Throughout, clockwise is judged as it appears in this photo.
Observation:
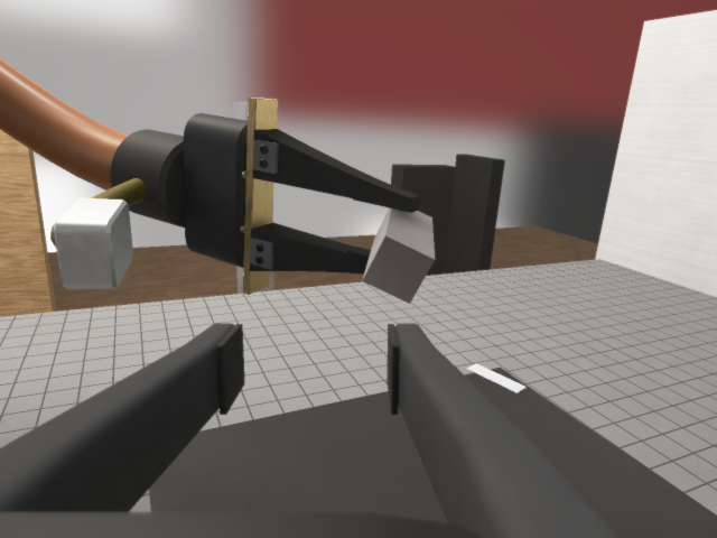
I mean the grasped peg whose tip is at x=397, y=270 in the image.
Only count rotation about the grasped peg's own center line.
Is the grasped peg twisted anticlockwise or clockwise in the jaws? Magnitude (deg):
18.6° clockwise

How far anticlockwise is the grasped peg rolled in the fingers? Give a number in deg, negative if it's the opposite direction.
-18.6
